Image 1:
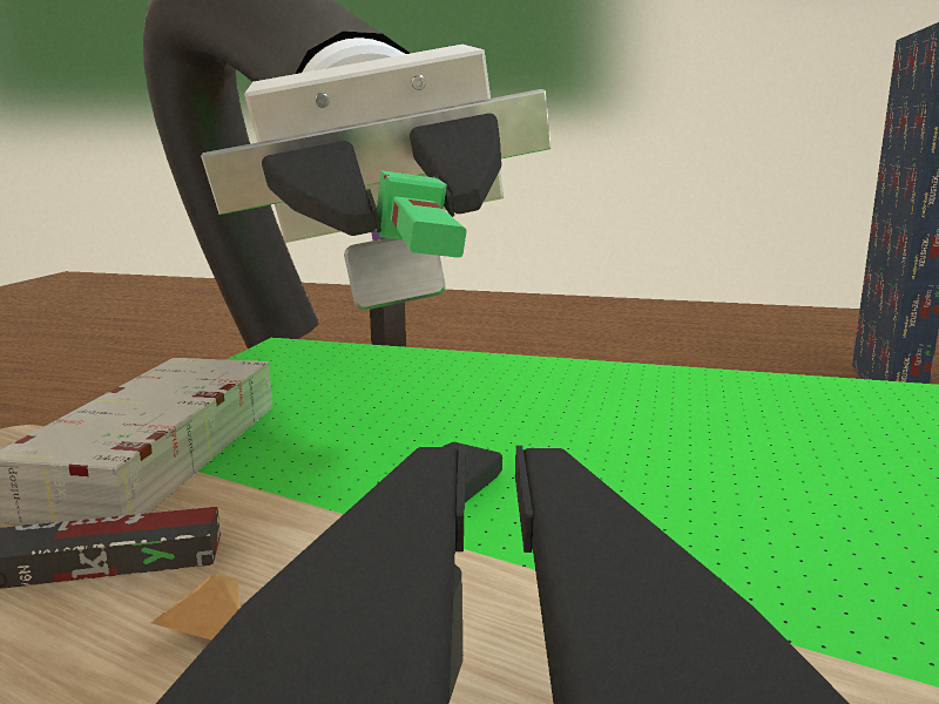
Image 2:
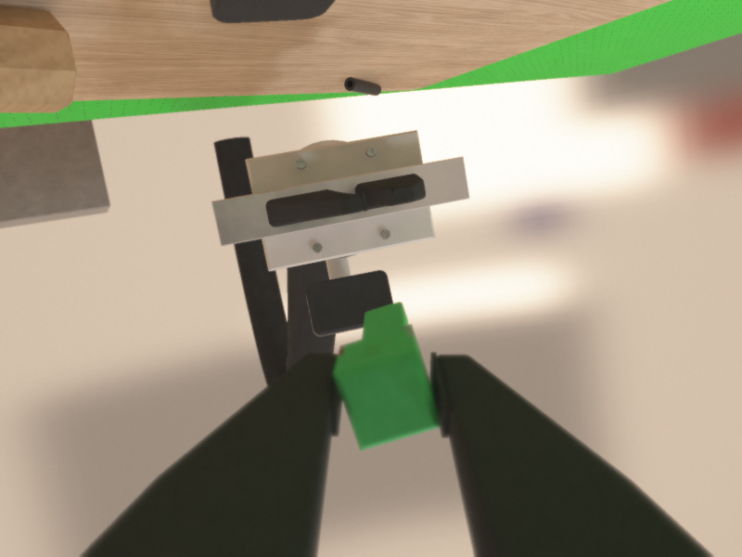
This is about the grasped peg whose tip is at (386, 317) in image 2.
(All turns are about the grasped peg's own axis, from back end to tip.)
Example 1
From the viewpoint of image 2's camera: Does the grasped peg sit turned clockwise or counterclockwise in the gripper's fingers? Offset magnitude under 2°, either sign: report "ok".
Counterclockwise
